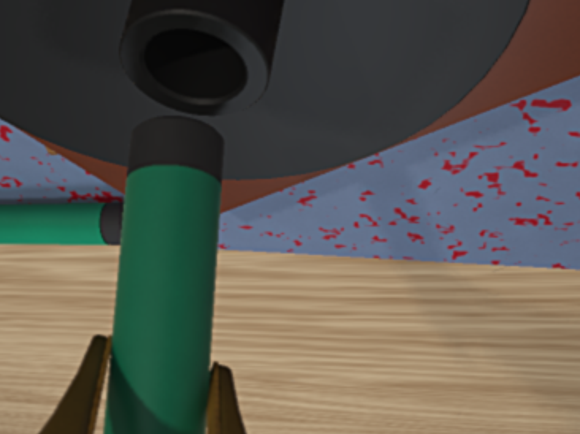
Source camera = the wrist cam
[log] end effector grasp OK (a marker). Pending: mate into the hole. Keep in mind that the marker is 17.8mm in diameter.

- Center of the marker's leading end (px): (177, 136)
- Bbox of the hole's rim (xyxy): [143, 31, 243, 102]
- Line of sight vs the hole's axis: 51.3°
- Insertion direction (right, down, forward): [0.18, -0.91, 0.36]
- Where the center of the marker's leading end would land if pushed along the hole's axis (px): (184, 108)
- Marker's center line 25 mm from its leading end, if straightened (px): (151, 252)
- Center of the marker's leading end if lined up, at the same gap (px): (186, 97)

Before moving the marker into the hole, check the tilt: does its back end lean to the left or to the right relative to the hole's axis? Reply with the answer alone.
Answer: Right

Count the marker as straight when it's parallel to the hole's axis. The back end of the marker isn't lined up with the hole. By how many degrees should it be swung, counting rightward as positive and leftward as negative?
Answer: -7.8°

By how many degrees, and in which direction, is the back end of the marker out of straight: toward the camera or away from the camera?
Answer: 7.1°, away from the camera

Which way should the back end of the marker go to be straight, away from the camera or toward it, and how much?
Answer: Toward the camera, 7.1 degrees.

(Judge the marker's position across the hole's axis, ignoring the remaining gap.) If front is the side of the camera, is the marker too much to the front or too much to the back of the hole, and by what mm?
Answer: Too much to the back, 12 mm.

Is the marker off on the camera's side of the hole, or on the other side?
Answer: the other side
